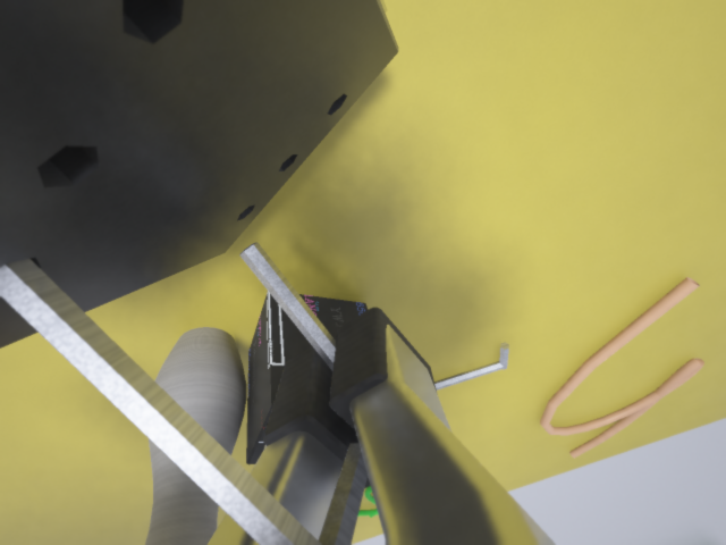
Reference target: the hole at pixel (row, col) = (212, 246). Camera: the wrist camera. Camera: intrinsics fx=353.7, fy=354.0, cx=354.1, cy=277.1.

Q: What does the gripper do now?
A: Tilt the held part's tail end 5.6° right and 5.4° toward the camera, pivoting on its leading end. Turn it 4.3° counterclockwise, as seen from its tail end. Move the held part 4 mm right and 6 mm away from the camera. Then push it straight in.
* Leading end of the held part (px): (248, 247)
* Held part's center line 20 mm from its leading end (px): (317, 335)
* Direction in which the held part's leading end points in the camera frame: [-0.59, -0.79, -0.15]
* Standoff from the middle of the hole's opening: 6 mm
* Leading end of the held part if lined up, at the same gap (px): (269, 237)
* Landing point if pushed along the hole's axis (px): (222, 220)
